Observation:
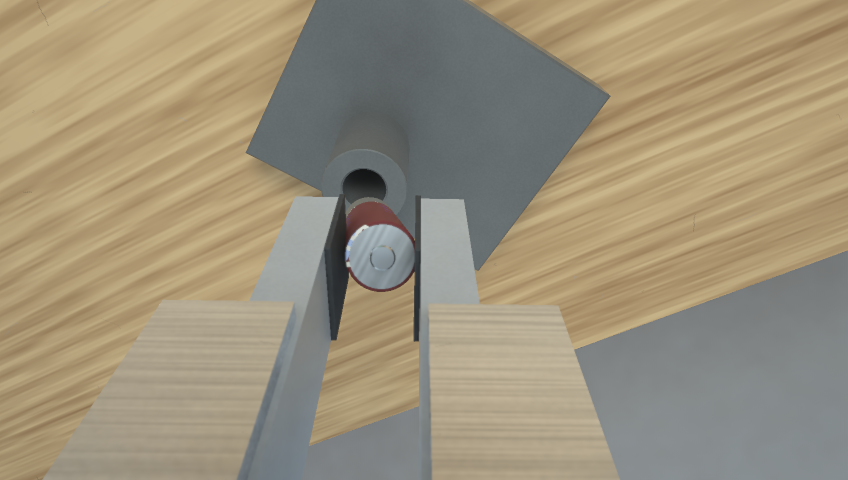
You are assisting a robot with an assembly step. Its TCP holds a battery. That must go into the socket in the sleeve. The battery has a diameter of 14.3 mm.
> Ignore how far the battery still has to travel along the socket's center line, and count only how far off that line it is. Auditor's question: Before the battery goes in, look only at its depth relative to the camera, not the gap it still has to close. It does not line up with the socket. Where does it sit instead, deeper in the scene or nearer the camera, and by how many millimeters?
Nearer the camera, 6.0 mm
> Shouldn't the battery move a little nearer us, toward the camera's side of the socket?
No
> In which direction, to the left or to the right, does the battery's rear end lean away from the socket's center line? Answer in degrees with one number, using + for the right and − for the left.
4
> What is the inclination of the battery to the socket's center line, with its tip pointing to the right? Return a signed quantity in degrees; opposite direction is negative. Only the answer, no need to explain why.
-4
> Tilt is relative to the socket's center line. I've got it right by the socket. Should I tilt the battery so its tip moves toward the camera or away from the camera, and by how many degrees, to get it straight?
Tip toward the camera, 21°
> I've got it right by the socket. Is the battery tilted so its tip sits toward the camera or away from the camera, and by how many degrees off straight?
Tip away from the camera, 21°
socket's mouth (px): (364, 190)
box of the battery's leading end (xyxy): [343, 197, 394, 247]
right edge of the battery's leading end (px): (394, 226)
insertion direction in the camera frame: [-0.01, -0.50, 0.87]
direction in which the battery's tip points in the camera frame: [-0.15, -0.17, 0.98]
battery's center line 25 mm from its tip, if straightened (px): (361, 270)
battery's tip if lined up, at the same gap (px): (354, 238)
